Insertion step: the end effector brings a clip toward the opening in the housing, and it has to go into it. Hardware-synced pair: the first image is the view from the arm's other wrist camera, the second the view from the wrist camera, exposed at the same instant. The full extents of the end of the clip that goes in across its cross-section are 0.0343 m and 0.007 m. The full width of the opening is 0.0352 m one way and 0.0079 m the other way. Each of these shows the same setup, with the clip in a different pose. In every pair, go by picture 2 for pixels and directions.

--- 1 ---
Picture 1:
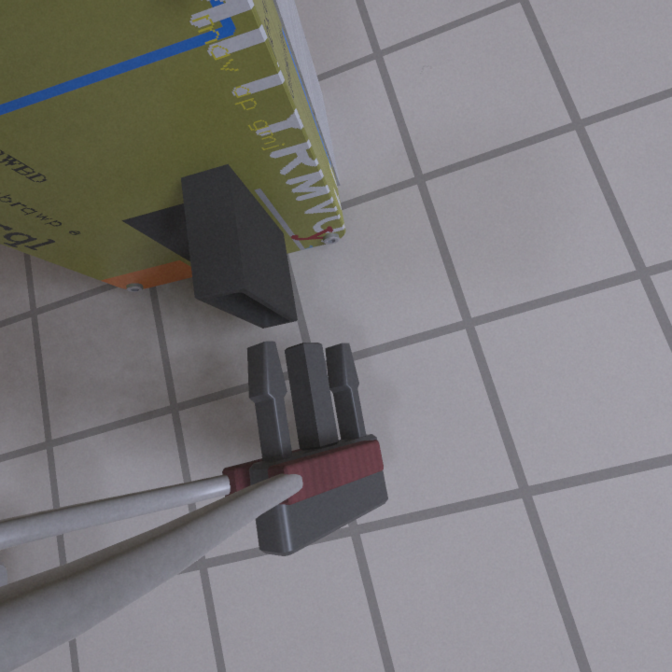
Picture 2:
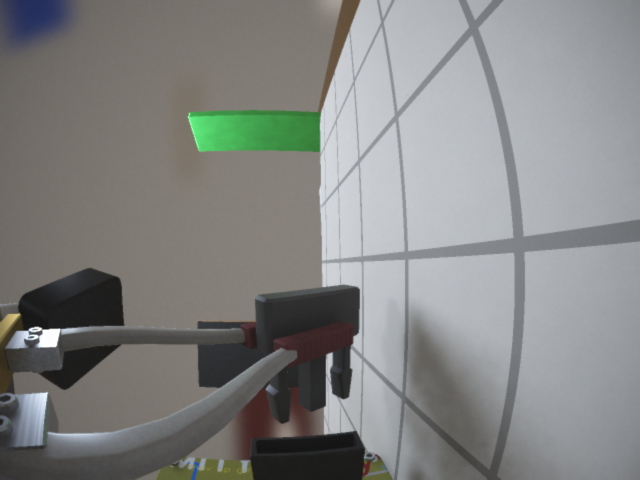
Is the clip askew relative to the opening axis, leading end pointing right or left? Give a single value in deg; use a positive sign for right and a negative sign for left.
0.0

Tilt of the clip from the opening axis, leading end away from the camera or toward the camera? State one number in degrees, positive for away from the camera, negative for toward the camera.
0.0

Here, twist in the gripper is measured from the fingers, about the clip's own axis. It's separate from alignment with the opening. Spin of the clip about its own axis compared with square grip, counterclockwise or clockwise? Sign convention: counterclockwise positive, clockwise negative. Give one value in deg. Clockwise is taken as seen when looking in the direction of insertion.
-6.0

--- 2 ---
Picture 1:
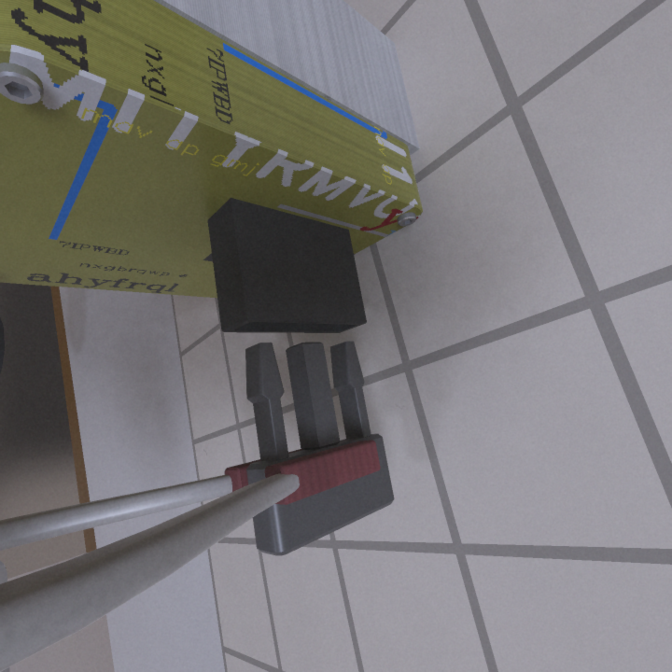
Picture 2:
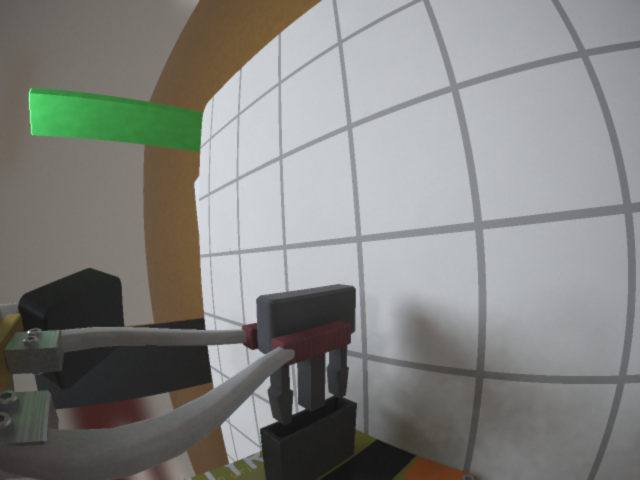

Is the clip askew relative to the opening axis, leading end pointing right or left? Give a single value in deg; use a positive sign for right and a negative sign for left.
0.0

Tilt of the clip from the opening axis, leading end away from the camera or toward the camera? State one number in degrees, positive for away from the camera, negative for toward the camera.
0.0

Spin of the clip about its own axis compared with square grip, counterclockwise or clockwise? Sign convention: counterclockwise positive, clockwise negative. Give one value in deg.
0.0
